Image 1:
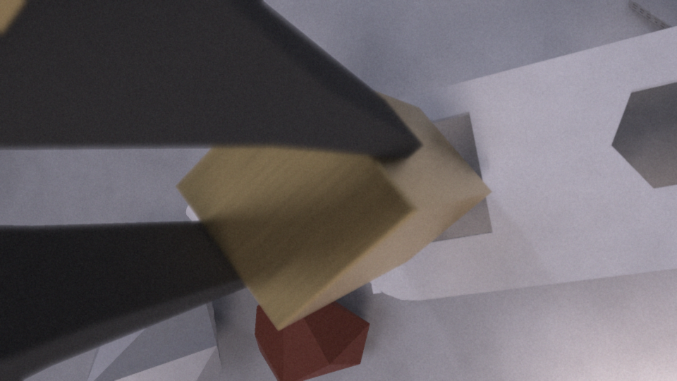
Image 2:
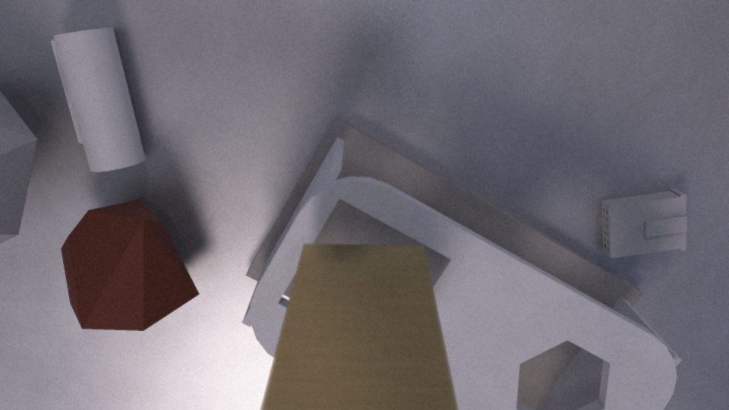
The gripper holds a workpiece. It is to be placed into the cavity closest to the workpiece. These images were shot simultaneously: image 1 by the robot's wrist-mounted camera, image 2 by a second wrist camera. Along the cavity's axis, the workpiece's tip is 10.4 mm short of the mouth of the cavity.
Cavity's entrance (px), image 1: (421, 183)
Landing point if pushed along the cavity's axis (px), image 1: (422, 185)
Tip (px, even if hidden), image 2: (363, 297)
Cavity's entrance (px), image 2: (363, 281)
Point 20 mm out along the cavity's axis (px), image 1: (404, 182)
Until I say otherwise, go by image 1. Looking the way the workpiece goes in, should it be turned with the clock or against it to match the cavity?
With it
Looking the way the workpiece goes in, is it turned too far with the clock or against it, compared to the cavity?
Against it
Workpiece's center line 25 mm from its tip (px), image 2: (362, 343)
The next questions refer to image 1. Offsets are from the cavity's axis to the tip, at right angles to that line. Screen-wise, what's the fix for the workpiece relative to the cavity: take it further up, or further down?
Take it further up on the screen.
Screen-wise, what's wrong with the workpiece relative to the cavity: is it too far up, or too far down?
It's too far down on the screen.
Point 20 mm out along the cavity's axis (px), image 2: (364, 310)
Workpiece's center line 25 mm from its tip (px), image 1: (390, 187)
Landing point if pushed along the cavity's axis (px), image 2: (362, 283)
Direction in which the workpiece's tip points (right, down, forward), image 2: [0.01, -0.32, 0.95]
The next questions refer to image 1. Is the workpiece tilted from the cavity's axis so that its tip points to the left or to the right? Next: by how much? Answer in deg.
0°
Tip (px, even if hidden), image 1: (413, 185)
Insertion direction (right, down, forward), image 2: [-0.01, -0.29, 0.96]
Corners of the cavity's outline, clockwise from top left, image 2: (339, 198), (451, 259), (386, 358), (278, 303)
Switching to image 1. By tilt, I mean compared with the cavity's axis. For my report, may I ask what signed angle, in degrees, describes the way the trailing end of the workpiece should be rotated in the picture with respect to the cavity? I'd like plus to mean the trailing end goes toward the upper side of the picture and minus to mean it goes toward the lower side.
+2°
